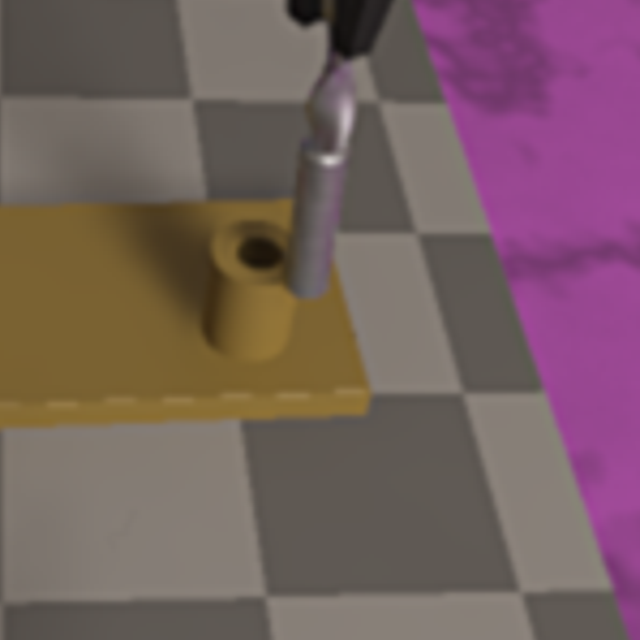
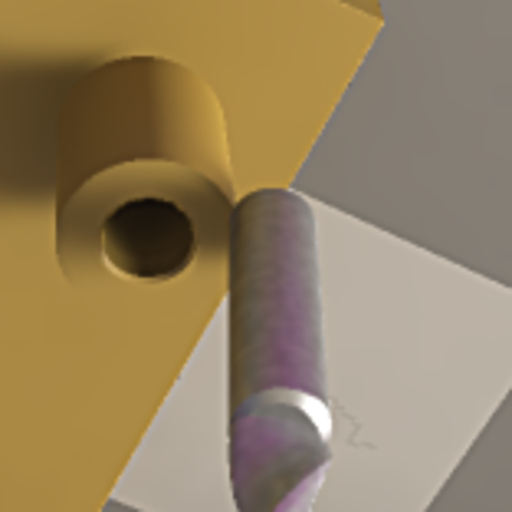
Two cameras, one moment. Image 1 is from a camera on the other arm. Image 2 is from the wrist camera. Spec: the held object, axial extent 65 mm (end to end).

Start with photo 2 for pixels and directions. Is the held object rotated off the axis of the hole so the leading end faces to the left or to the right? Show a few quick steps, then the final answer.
Leading end at x=272, y=221
30 mm back along its center line: x=280, y=443
If it were straight, that would be at x=309, y=442
The difference has a component of 29.3 px to the left
At about 13.72 px/mm, that's 29.3 / 13.72 = 2.1 mm
Its tail end leans asin(2.1 / 30) = 4° that way, so its leading end points to the right
Final answer: Right

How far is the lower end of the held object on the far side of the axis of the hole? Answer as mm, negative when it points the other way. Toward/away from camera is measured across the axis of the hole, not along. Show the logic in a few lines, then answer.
Photo 2: leading end at x=272, y=221, hole at x=147, y=240
Photo 1: leading end at x=304, y=287, hole at x=258, y=252
Let g be the gap along the axis, d the offset away from photo 2's camera, and s the offset to the right in photo 2
s ≈ 10.9 mm
In photo 2 it looks -0.9 mm out along the axis: 0.54 g + 0.84 d - 0.05 s = -0.9
In photo 1 it looks -4.3 mm out along the axis: 0.73 g - 0.52 d - 0.45 s = -4.3
Solving: g = 0.4 mm, d = -0.7 mm
Final answer: -0.7
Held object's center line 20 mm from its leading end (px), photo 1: x=318, y=192
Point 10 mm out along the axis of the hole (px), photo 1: x=266, y=209
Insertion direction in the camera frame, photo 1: [-0.07, 0.71, 0.70]
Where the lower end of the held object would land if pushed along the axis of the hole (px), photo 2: x=271, y=219
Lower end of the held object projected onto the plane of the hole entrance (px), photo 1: x=304, y=288
